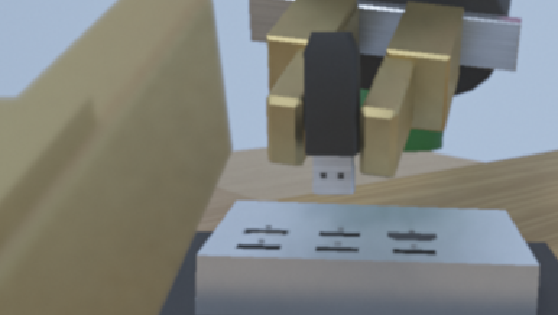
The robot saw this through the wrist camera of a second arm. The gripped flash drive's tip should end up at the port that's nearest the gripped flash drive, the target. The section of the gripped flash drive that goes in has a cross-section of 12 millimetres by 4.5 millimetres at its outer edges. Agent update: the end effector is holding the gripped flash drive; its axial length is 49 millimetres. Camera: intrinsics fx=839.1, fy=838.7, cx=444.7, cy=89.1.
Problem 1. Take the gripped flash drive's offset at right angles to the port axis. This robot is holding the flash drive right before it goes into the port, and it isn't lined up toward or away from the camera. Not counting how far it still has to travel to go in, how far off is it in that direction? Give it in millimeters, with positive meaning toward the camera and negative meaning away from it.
-3 mm
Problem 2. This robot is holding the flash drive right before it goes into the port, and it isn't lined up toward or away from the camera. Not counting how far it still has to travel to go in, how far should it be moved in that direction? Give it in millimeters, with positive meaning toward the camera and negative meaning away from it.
+3 mm
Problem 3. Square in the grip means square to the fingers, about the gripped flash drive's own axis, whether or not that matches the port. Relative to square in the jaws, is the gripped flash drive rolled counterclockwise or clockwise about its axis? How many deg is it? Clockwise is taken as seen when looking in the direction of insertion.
0°
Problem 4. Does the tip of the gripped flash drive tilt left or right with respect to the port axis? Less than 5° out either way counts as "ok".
ok
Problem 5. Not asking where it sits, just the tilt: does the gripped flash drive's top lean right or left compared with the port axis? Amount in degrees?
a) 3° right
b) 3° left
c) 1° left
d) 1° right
b
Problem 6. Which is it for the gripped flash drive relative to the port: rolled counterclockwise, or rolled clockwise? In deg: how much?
clockwise, 9°
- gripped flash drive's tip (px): (334, 192)
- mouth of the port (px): (339, 234)
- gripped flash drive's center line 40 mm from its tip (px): (332, 61)
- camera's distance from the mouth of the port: 25.9 cm
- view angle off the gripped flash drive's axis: 78°
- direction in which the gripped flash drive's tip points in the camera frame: [0.00, 1.00, 0.10]
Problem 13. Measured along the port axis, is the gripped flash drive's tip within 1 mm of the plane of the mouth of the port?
no
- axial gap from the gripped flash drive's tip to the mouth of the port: 12 mm
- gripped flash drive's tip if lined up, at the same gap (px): (341, 195)
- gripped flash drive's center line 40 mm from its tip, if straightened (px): (339, 61)
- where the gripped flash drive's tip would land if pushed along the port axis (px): (332, 231)
